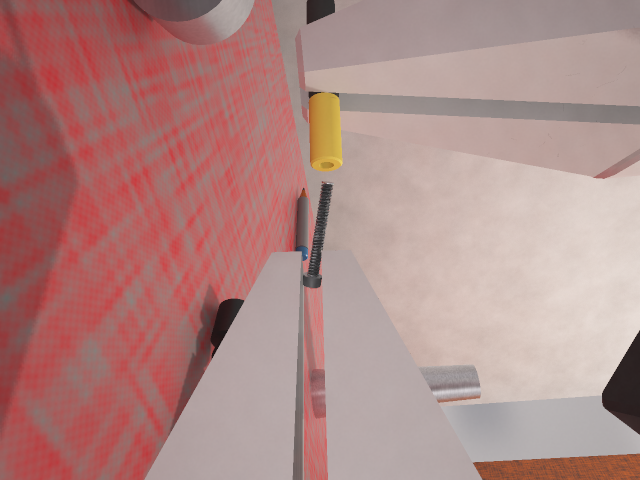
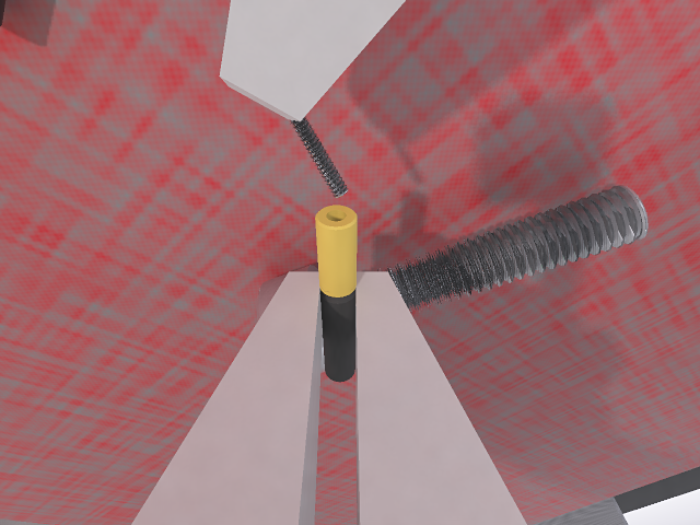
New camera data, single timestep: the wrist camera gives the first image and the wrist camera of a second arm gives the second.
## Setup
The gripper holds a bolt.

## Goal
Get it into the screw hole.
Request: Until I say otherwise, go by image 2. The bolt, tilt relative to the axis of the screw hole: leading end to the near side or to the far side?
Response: near side
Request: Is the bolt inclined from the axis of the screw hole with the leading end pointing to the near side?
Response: yes
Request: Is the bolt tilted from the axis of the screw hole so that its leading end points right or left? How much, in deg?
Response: right, 28°
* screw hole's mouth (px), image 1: (326, 165)
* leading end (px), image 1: (327, 182)
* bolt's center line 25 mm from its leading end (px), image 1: (311, 282)
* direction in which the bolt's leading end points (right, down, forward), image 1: [0.16, -0.96, -0.25]
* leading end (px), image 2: (341, 193)
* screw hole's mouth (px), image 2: (336, 215)
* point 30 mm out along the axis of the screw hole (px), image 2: (331, 31)
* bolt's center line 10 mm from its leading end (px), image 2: (311, 142)
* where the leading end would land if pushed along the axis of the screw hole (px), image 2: (341, 216)
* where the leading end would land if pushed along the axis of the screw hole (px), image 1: (327, 163)
